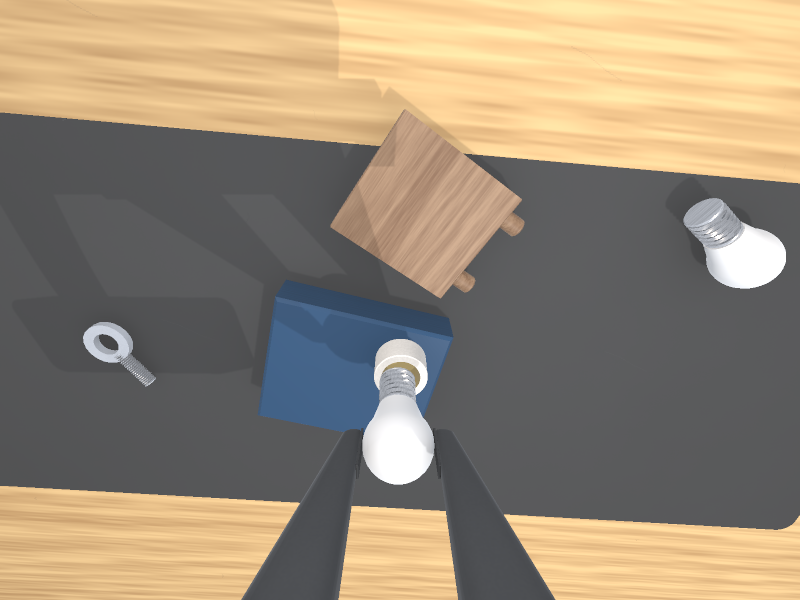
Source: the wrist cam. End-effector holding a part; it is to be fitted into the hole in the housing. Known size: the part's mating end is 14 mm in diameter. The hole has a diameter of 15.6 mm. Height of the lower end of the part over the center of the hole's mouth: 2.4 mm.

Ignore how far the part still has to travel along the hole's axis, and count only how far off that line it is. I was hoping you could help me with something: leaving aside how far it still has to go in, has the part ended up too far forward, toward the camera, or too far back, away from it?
forward
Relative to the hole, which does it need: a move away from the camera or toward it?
away
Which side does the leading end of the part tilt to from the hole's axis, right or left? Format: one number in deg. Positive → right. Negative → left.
-1
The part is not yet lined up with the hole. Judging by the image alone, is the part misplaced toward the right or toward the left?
Toward the left
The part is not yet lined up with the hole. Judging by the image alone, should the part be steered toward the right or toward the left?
Toward the right
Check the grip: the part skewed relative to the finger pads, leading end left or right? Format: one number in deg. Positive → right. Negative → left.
-1
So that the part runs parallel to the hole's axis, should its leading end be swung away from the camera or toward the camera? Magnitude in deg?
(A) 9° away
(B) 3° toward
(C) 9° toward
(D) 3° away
A
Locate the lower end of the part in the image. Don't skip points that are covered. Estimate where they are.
(397, 379)
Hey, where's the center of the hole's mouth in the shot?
(400, 378)
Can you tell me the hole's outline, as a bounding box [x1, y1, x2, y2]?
[381, 361, 420, 393]
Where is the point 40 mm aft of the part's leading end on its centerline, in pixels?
(398, 475)
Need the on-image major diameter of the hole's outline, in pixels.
39 px
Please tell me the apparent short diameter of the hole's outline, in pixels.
32 px
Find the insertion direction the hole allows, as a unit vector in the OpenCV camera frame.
[0.00, -0.42, 0.91]
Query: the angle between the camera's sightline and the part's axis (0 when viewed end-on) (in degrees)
47°
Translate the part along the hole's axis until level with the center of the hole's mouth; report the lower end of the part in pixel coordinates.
(397, 375)
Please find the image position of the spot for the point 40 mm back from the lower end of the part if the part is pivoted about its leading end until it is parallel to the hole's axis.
(397, 461)
